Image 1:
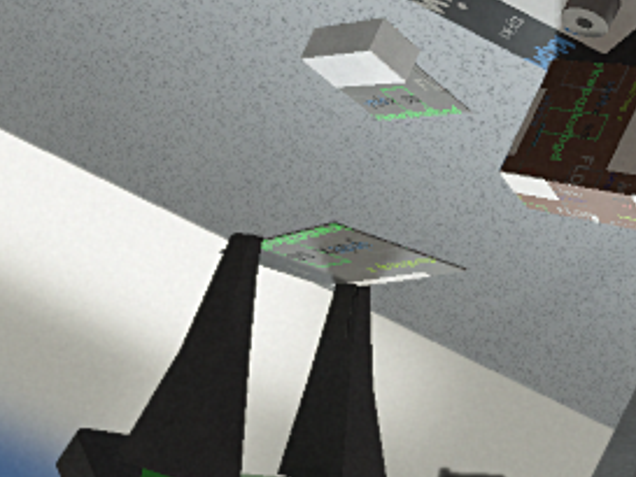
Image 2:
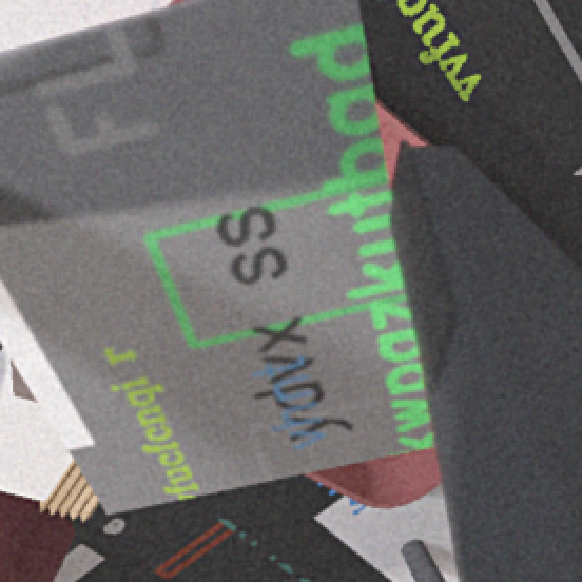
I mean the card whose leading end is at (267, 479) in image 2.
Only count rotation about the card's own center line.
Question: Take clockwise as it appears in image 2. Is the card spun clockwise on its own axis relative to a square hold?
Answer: No

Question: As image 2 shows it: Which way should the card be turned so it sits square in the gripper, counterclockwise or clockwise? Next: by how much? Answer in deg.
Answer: Clockwise, 6°

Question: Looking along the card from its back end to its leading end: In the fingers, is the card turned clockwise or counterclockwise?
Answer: Counterclockwise
